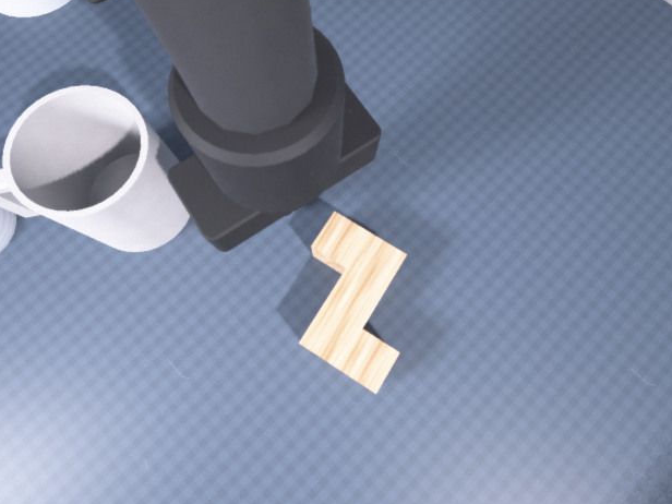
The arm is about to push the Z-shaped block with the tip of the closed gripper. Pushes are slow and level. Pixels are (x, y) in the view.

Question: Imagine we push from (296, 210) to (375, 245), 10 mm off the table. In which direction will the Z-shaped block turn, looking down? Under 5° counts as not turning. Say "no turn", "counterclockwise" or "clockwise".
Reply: clockwise
